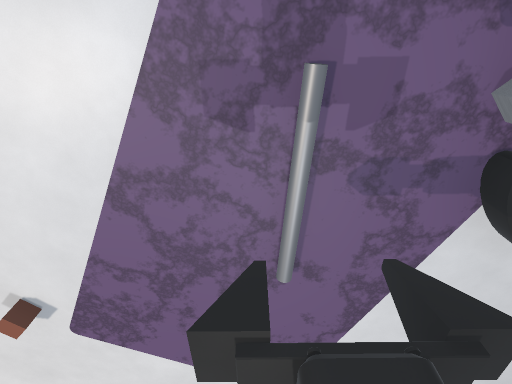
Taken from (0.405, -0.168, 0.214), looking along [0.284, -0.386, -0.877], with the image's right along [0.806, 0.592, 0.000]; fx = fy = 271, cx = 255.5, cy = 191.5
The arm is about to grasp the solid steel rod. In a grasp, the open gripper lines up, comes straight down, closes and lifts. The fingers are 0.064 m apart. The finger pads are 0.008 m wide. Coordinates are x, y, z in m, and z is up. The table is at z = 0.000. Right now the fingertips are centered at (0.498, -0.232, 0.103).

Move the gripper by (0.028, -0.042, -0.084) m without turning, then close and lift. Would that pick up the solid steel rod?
No

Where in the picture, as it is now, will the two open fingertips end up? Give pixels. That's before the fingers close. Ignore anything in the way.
(259, 241) and (329, 240)

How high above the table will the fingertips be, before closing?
0.019 m
